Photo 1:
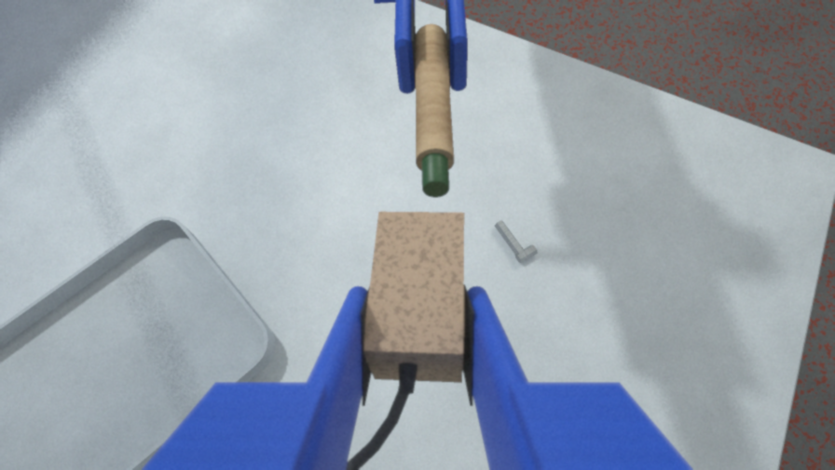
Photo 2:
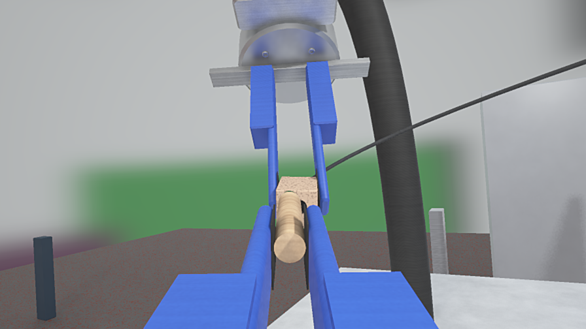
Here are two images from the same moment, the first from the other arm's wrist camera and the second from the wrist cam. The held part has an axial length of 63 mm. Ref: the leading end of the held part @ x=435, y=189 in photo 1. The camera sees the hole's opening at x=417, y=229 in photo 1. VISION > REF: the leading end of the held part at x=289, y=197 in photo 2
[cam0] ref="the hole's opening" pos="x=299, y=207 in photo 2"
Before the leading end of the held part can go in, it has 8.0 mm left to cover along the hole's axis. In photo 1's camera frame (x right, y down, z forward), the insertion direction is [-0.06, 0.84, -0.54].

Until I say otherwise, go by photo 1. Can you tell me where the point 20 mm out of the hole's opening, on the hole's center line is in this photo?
x=421, y=171

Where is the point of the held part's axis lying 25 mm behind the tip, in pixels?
x=433, y=121

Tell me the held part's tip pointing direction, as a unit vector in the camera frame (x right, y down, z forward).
[0.01, 0.84, -0.55]

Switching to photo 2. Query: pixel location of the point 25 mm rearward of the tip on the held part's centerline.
x=289, y=212

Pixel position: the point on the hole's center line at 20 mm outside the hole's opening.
x=298, y=218

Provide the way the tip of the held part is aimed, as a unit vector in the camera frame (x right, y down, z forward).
[-0.01, -0.16, 0.99]

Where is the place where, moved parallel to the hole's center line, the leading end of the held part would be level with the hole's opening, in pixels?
x=290, y=193

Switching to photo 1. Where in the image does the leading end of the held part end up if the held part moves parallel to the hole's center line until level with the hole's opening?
x=434, y=214

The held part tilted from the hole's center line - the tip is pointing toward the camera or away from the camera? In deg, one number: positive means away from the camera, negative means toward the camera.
0

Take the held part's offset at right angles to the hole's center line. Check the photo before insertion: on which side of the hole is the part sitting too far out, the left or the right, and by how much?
The right, 4 mm

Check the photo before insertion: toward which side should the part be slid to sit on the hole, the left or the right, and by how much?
The left, 4 mm

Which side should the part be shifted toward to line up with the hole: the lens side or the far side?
the far side

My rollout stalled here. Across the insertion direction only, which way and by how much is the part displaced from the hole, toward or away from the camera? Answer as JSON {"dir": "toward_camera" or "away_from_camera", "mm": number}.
{"dir": "toward_camera", "mm": 7}

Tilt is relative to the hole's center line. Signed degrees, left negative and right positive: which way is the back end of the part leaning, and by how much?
-4°

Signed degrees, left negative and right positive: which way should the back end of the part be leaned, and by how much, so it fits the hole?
+4°
